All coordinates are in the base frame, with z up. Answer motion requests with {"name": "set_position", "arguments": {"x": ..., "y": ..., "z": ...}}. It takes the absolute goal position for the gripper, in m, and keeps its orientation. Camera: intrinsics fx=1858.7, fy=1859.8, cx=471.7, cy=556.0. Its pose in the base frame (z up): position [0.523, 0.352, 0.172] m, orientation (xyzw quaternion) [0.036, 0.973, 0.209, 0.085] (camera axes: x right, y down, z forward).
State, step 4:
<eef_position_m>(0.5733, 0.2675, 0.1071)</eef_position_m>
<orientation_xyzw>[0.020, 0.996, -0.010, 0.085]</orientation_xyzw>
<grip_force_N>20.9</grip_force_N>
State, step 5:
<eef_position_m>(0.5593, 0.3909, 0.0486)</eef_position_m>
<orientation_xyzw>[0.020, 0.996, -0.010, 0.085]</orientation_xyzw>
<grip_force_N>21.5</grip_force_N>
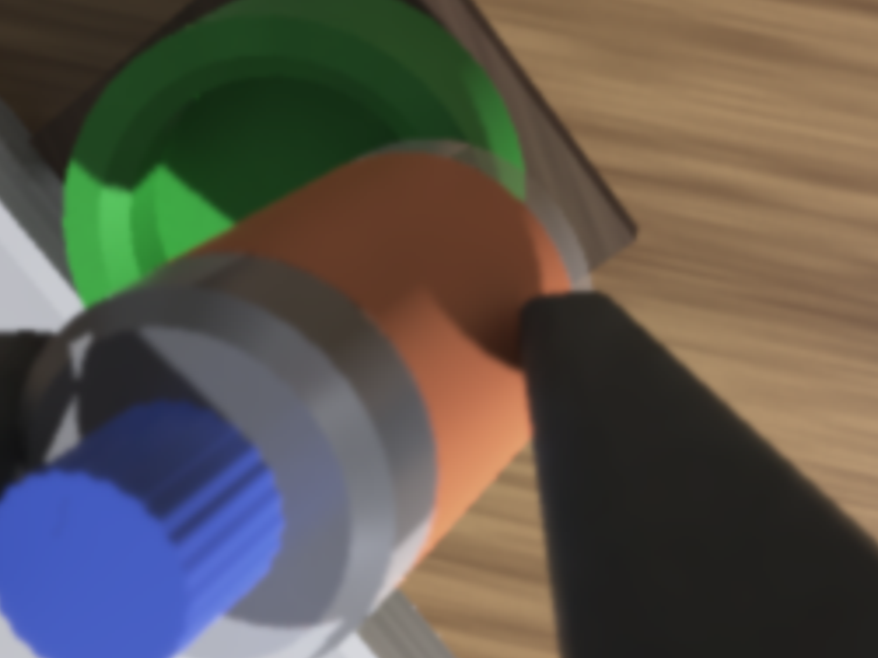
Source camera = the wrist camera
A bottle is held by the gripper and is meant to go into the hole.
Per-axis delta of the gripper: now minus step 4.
(-0.0140, 0.1234, -0.0585)
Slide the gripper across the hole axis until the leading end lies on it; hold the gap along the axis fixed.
{"name": "set_position", "arguments": {"x": 0.5739, "y": 0.3864, "z": 0.0486}}
